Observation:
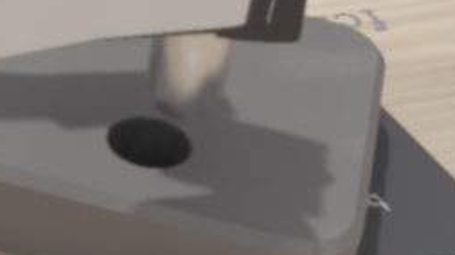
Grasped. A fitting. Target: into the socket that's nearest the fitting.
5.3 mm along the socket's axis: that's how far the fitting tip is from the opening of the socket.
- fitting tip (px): [182, 108]
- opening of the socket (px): [149, 142]
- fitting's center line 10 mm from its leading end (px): [189, 54]
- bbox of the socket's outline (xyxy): [109, 118, 189, 167]
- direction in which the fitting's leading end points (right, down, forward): [-0.06, 0.89, 0.44]
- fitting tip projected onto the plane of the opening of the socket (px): [177, 133]

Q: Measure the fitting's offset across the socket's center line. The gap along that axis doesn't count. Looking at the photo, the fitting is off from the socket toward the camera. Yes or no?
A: No

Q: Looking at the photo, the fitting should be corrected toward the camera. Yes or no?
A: Yes

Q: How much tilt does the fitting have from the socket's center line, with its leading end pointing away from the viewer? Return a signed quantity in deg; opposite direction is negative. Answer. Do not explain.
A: -10

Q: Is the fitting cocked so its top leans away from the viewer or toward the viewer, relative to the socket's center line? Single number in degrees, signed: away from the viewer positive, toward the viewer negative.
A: +10

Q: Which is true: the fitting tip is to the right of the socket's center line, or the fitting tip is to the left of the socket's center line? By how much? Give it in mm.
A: right, 4.3 mm

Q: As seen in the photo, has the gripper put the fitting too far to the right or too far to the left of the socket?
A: It has put it too far to the right.
